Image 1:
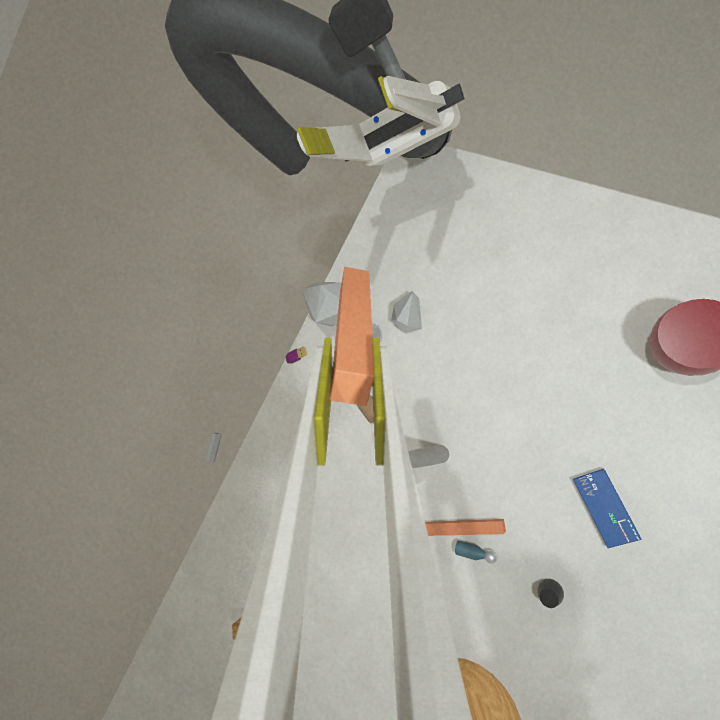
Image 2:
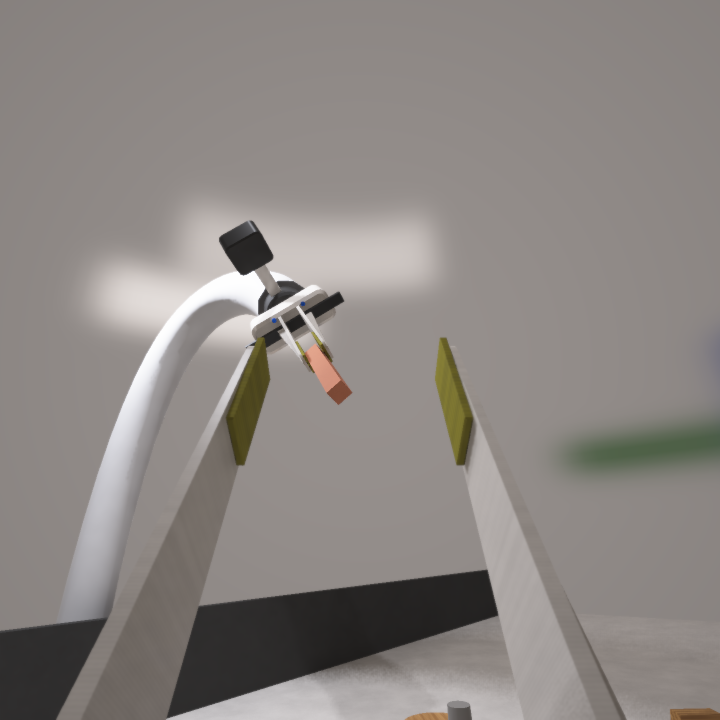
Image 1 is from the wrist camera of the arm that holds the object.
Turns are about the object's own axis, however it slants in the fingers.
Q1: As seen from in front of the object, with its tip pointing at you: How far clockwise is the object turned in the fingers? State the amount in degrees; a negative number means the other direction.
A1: -11.0
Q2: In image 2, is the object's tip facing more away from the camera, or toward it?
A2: Toward
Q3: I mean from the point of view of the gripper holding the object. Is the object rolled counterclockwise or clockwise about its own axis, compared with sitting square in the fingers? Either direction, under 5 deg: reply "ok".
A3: Clockwise
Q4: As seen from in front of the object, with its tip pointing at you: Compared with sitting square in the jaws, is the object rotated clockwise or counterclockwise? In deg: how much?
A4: 11.0 deg counterclockwise
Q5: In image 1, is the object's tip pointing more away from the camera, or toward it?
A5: Away
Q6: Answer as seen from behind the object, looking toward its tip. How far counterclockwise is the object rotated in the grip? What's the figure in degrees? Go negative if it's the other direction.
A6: -11.0
